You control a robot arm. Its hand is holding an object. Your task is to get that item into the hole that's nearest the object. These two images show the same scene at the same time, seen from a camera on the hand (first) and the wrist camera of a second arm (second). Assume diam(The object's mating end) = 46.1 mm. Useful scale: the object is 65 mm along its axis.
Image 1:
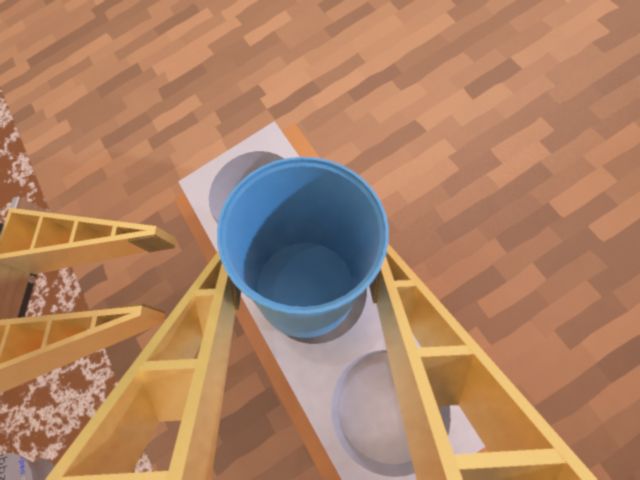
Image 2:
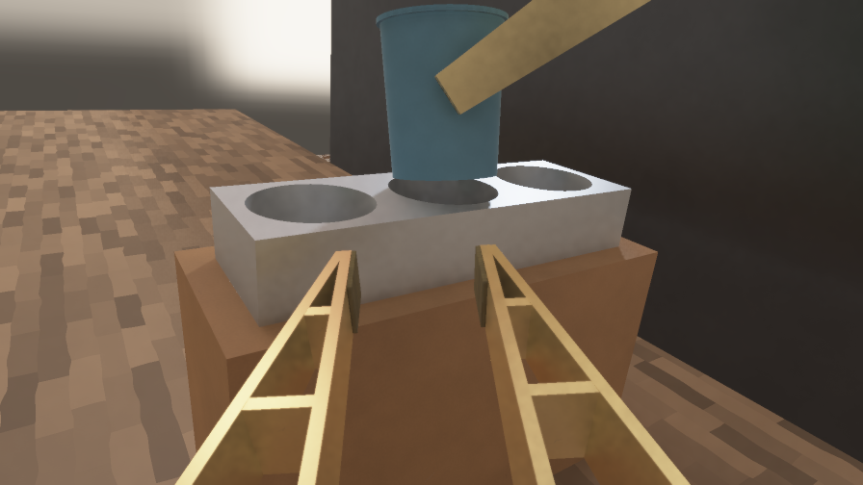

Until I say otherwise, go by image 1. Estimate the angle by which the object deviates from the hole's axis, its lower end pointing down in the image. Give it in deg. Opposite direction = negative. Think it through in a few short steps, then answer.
Lower end at (305, 287)
50 mm back along its center line: (303, 246)
If it were straight, that would be at (279, 259)
The difference has a component of 12.6 px up in the image
At about 2.73 px/mm, that's 12.6 / 2.73 = 4.6 mm
Its back end leans asin(4.6 / 50) = 5° that way, so its lower end points down in the image
Answer: 5
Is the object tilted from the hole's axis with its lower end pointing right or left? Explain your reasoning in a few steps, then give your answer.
Lower end at (305, 287)
50 mm back along its center line: (303, 246)
If it were straight, that would be at (279, 259)
The difference has a component of 23.1 px right
At about 2.78 px/mm, that's 23.1 / 2.78 = 8.3 mm
Its back end leans asin(8.3 / 50) = 10° that way, so its lower end points left
Answer: left
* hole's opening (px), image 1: (314, 290)
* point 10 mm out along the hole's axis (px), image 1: (310, 285)
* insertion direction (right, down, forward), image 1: [0.16, 0.31, 0.94]
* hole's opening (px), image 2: (443, 187)
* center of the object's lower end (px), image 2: (444, 175)
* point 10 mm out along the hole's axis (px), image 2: (445, 166)
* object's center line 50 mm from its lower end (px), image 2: (442, 57)
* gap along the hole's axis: 6.4 mm
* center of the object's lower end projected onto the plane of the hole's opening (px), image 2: (443, 189)
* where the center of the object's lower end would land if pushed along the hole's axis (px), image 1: (307, 290)
